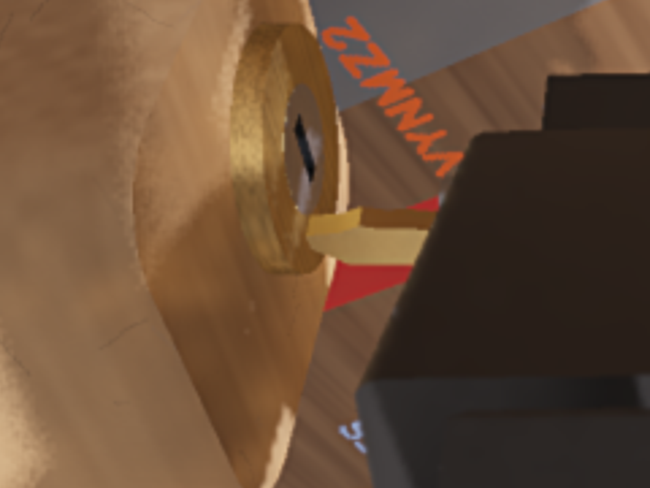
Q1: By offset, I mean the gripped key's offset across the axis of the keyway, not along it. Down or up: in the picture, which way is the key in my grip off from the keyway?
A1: down
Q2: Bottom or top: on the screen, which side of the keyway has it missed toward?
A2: bottom
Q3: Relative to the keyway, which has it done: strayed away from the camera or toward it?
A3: toward
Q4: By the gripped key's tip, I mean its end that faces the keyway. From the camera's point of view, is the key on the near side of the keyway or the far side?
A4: The near side.
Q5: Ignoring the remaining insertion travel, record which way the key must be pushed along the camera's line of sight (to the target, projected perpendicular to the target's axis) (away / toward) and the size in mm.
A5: Away, 8 mm
